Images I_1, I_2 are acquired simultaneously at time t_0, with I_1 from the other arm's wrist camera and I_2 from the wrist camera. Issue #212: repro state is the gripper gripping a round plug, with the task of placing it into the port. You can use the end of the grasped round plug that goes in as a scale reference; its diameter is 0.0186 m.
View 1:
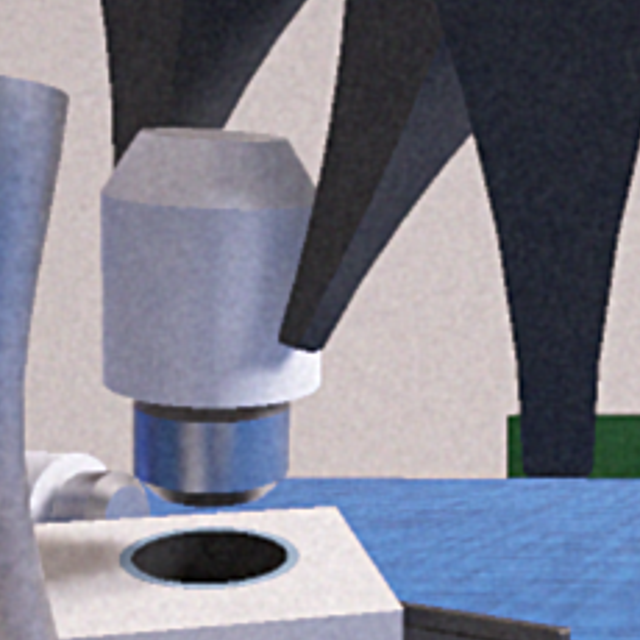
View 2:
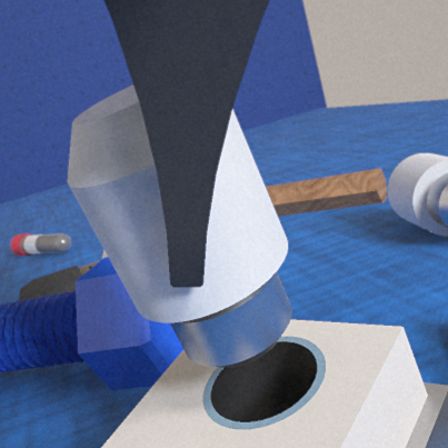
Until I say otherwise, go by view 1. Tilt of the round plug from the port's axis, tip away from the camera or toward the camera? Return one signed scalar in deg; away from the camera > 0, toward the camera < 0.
0

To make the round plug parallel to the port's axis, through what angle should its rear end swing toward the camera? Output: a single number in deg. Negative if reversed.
0

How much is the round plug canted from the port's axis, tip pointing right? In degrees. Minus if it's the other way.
0

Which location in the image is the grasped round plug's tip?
(211,490)

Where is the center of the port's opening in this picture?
(210,556)

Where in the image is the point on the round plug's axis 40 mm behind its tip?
(214,163)

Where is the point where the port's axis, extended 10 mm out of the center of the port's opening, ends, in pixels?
(211,479)

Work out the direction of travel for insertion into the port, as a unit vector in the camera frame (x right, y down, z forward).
[-0.07, 0.97, 0.23]

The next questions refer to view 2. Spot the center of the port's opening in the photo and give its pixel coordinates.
(262,379)

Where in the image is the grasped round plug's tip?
(243,339)

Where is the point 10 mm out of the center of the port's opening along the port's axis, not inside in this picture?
(240,333)

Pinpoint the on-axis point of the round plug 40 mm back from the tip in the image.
(136,118)

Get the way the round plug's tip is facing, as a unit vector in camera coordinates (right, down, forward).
[0.41, 0.84, 0.35]

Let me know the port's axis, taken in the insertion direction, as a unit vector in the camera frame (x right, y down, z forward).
[0.41, 0.84, 0.35]

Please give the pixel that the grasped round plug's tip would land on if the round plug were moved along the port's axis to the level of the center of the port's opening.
(262,379)

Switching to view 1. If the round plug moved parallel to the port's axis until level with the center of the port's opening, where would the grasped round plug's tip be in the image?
(210,556)

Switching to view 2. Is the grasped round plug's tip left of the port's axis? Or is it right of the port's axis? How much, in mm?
0.0 mm
